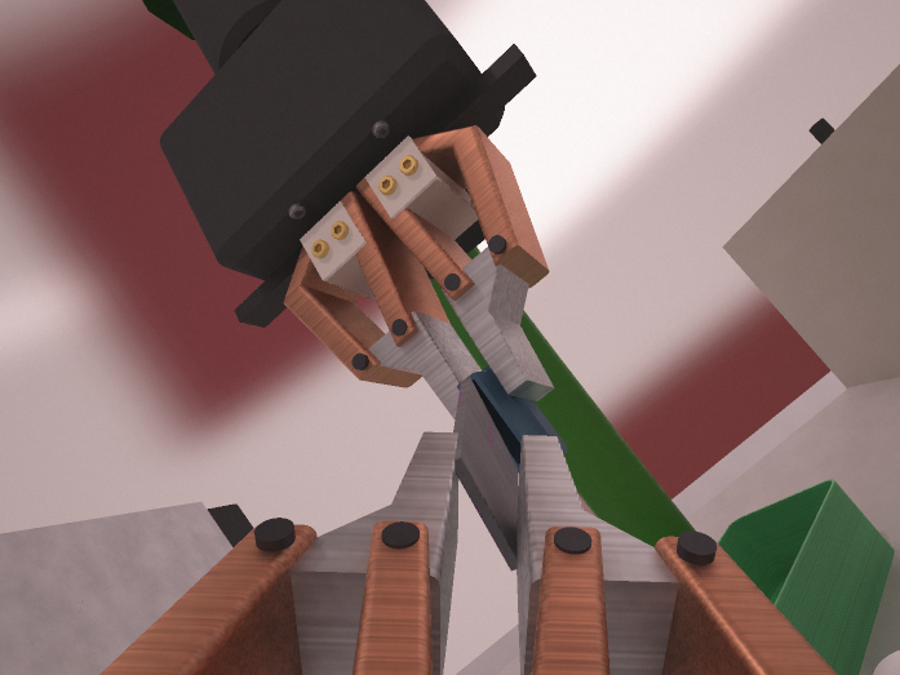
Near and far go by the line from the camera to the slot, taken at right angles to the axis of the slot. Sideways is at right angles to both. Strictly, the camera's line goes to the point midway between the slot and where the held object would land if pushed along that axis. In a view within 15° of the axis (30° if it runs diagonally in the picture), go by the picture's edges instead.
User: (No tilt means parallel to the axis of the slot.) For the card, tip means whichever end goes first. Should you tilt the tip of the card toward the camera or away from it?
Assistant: toward

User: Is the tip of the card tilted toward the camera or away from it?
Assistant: away

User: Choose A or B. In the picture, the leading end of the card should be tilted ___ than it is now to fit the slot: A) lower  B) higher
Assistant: A

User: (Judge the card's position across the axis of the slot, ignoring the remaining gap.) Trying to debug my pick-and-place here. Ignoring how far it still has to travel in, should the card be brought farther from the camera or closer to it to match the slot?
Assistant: Farther

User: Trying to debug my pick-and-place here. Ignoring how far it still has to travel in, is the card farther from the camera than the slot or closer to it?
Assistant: Closer

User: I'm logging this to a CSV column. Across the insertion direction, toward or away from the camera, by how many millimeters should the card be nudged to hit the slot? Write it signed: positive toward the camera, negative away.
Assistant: -3.1

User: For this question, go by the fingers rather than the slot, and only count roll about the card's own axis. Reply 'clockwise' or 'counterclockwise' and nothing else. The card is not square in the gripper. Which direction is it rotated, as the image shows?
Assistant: counterclockwise

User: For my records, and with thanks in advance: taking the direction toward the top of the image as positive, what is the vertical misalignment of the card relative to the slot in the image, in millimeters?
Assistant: +0.8 mm

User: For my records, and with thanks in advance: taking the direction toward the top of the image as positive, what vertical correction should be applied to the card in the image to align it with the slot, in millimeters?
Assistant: -0.8 mm

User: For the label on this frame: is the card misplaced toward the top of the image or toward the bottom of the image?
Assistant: Top

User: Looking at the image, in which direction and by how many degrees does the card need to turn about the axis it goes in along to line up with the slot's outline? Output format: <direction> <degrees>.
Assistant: counterclockwise 16

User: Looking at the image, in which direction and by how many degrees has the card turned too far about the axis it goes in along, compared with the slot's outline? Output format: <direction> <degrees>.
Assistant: clockwise 16

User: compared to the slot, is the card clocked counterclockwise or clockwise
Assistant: clockwise
